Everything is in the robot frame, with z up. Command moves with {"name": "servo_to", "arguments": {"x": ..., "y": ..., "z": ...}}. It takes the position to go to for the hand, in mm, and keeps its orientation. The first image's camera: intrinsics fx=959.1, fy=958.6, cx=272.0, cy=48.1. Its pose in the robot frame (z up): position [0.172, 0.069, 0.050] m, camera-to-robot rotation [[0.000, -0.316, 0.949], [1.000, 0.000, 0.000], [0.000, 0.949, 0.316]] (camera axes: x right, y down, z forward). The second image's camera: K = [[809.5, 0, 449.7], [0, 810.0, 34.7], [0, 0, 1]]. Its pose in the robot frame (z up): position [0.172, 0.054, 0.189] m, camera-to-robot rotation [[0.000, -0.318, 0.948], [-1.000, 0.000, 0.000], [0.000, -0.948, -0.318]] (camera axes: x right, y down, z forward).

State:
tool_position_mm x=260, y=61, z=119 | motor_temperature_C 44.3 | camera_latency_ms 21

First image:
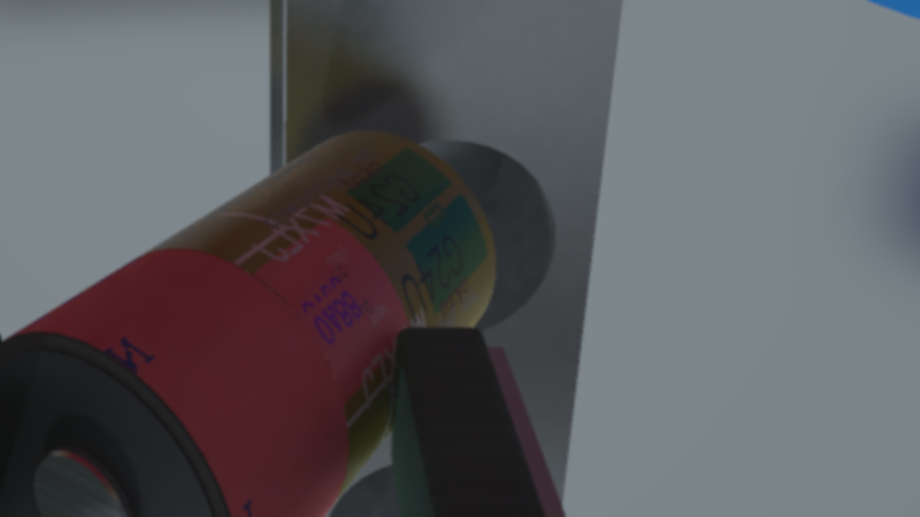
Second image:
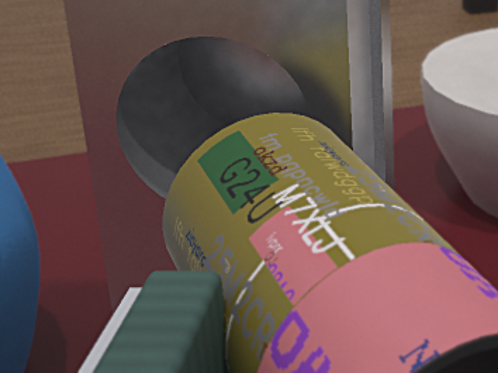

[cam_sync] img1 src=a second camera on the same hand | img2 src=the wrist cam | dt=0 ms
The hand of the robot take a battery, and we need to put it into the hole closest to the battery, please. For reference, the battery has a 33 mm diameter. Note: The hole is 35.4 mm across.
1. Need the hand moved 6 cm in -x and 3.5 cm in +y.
{"name": "servo_to", "arguments": {"x": 200, "y": 96, "z": 119}}
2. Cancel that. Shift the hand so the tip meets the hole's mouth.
{"name": "servo_to", "arguments": {"x": 273, "y": 72, "z": 127}}
